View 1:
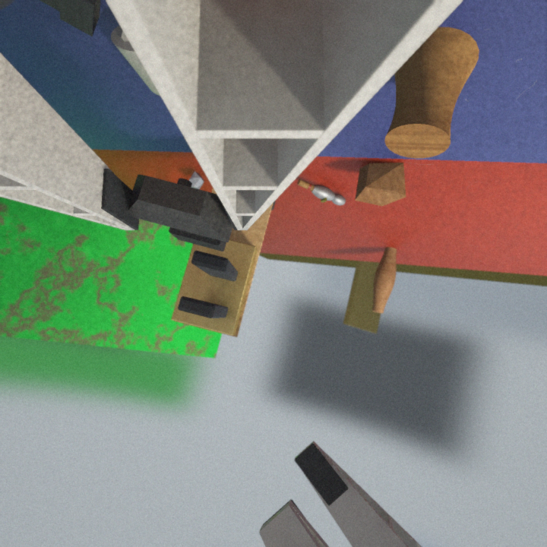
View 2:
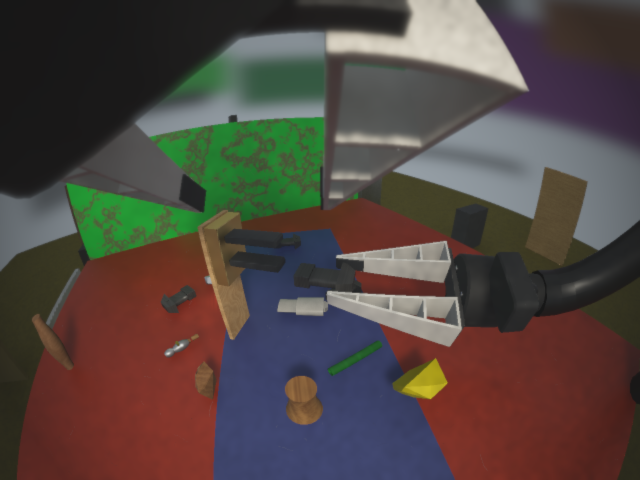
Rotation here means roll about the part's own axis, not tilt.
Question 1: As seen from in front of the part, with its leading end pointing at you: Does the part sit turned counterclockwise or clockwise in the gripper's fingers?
counterclockwise
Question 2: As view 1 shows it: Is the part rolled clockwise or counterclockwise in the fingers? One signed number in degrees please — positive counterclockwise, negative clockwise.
-15
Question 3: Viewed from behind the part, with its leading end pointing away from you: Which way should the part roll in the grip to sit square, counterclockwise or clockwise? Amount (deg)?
counterclockwise, 15°
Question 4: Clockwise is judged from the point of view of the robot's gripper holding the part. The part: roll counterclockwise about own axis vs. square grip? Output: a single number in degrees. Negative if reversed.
-15
